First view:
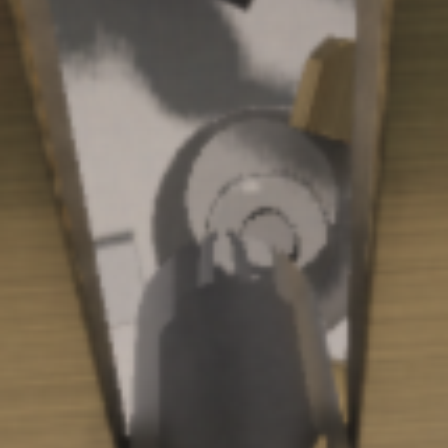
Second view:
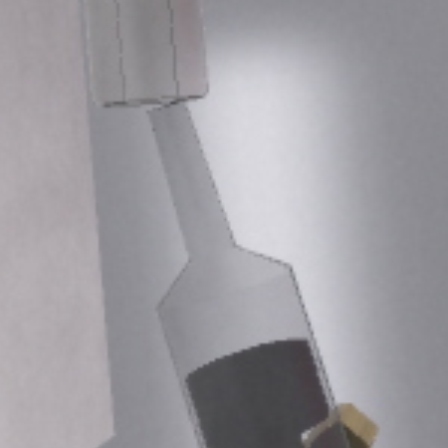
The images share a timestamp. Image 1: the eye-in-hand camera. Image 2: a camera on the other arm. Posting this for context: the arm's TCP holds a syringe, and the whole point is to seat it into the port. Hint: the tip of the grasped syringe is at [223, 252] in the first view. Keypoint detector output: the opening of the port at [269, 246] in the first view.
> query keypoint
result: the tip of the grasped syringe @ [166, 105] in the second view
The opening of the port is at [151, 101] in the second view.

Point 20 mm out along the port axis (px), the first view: [271, 265]
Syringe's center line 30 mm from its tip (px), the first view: [235, 410]
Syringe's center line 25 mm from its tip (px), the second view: [252, 379]
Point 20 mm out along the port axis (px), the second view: [170, 331]
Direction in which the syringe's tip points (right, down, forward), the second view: [-0.30, -0.95, 0.08]
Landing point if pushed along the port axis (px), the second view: [165, 98]
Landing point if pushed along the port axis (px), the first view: [223, 252]

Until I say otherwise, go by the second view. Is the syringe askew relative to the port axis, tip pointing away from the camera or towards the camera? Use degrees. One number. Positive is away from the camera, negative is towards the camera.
6

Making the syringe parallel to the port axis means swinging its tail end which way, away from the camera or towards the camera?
Away

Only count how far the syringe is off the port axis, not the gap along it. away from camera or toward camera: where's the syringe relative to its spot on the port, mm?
away from camera, 3.2 mm

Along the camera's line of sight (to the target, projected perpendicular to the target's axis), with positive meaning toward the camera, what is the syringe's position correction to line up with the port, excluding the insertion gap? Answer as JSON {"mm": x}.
{"mm": 3.2}

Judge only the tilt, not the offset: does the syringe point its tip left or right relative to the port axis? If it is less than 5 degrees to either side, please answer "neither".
Left

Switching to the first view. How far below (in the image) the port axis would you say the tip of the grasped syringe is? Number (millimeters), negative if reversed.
0.4
